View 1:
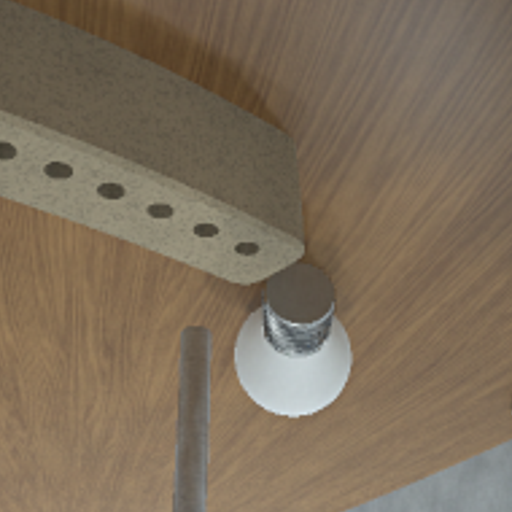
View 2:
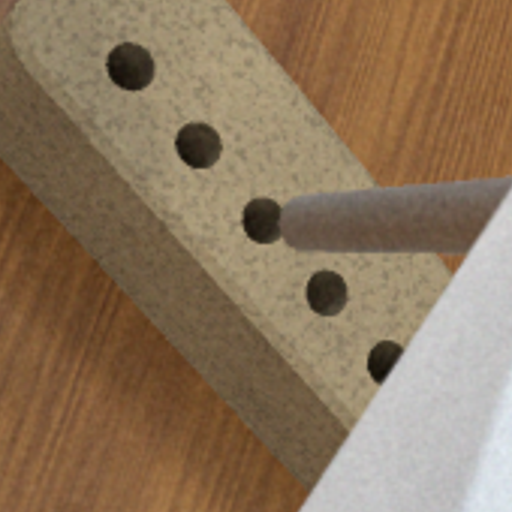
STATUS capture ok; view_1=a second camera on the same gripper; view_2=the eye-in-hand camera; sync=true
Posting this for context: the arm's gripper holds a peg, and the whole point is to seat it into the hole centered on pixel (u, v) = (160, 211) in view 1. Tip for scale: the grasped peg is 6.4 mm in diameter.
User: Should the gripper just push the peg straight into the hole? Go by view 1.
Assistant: Not yet. Swing the peg's rear end 7° to the far side, pivoting on its tip. Move the peg 8.8 mm left and 7.9 mm to the far side. Then slide it straight in.
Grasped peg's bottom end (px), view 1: (196, 333)
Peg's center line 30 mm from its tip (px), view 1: (191, 469)
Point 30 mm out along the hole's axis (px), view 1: (155, 320)
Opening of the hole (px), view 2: (264, 220)
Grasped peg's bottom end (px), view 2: (306, 223)
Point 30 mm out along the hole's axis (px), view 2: (361, 186)
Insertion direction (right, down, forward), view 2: [-0.53, 0.16, 0.84]
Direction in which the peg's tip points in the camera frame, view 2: [-0.51, 0.04, 0.86]
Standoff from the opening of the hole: 36.3 mm
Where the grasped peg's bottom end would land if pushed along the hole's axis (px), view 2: (193, 259)
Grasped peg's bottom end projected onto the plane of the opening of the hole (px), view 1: (197, 193)

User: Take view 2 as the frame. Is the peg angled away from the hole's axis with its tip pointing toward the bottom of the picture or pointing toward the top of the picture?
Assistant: Up
